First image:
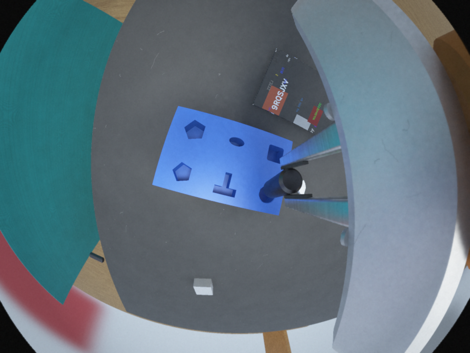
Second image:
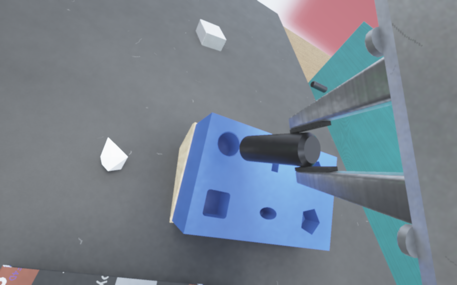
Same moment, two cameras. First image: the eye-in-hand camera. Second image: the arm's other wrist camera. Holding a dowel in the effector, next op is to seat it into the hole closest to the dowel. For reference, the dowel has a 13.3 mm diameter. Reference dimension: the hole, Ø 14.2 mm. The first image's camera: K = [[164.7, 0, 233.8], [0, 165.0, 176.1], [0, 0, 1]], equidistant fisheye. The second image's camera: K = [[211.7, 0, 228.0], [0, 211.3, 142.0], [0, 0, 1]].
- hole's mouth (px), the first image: (267, 194)
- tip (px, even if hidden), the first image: (271, 189)
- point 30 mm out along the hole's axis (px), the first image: (285, 195)
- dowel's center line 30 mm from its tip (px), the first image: (286, 182)
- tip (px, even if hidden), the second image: (247, 148)
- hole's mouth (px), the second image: (229, 144)
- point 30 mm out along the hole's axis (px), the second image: (257, 135)
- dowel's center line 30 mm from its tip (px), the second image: (294, 149)
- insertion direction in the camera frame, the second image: [-0.42, 0.13, 0.90]
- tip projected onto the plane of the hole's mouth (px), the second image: (234, 151)
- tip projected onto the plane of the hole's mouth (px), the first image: (263, 189)
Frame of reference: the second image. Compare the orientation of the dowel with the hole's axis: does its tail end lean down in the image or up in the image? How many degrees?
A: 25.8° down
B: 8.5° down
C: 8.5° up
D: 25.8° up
B
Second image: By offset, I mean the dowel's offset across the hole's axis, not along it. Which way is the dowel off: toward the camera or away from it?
Away from the camera, 2.1 mm.
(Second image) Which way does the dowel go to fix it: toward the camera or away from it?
Toward the camera, 2.1 mm.
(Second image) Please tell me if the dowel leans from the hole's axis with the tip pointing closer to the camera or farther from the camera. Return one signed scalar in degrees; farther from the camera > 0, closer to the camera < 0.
-7.1
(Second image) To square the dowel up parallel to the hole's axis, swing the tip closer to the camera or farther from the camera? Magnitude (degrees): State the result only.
farther, 7.1°
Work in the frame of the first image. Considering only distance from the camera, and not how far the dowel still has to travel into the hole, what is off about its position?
It is too close to the camera
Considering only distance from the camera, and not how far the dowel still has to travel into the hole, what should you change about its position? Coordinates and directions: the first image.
Move it farther from the camera
